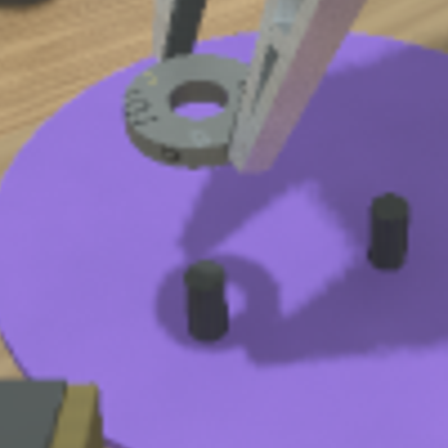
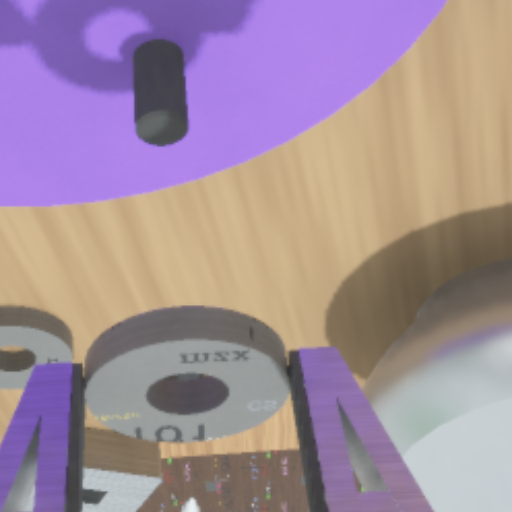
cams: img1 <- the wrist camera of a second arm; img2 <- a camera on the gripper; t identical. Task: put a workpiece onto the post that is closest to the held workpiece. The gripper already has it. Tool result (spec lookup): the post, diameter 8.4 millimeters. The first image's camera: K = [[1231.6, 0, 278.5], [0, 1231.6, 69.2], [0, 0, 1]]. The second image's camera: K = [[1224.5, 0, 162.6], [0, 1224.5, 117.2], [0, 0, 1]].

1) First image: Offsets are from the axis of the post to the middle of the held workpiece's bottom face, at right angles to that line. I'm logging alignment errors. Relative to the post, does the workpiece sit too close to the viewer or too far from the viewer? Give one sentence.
It sits too close to the viewer.
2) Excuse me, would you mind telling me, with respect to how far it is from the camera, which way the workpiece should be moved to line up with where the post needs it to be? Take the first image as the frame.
Farther from the camera
